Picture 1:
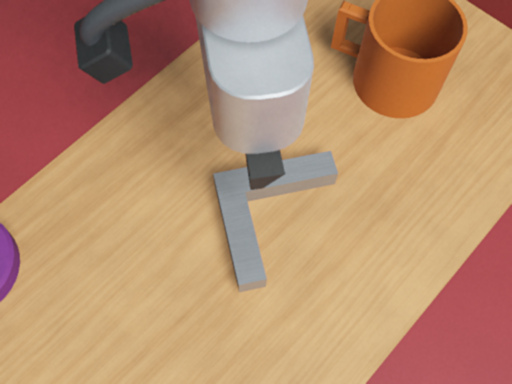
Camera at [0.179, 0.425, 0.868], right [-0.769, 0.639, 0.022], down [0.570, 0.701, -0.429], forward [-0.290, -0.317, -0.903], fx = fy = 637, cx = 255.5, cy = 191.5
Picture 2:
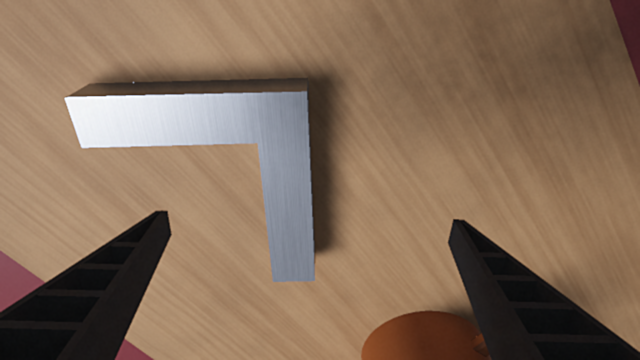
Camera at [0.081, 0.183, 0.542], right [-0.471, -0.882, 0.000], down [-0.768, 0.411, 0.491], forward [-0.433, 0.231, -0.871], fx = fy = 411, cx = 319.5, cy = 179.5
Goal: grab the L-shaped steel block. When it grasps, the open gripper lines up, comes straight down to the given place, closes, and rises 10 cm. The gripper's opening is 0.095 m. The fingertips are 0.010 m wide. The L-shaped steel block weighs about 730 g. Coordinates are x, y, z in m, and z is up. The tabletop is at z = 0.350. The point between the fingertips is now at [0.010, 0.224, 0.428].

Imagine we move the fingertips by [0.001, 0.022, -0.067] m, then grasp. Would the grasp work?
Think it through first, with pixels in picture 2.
Open fingertips: [175, 158] and [369, 164]
Their height above the table: 0.012 m
Way in: clear.
The fingers overlap it by 0.010 m from their tips.
Width at the pads: 0.023 m
Once gripped, the pads press on it head-on.
Weight: about 730 g
Center of mass: [241, 157], 0.021 m horizontally from the middle of where it's gripped
The pads can hold that.
Answer: Yes

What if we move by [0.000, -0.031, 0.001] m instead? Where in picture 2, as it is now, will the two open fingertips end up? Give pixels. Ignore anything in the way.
[247, 186] and [545, 195]

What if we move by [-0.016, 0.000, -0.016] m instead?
[209, 228] and [452, 235]

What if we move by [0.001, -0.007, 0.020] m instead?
[162, 252] and [489, 261]

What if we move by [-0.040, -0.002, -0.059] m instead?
[260, 210] and [448, 216]

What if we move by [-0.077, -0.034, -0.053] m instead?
[351, 244] and [535, 250]

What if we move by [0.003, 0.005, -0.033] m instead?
[181, 176] and [414, 183]
